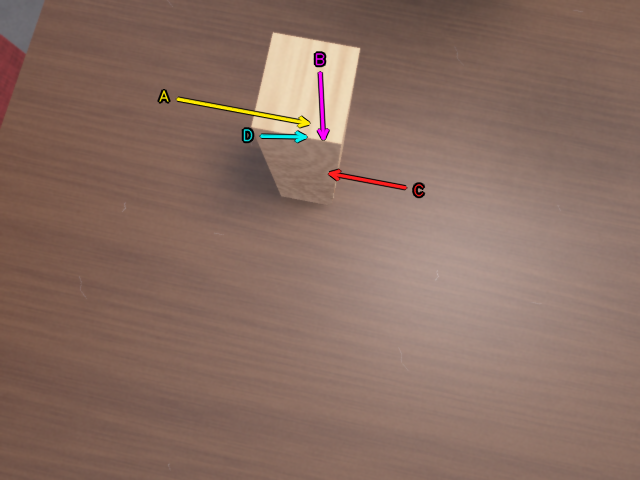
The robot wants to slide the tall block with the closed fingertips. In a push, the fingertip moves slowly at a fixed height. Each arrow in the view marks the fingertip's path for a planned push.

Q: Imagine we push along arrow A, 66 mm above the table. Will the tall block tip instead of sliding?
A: Yes.
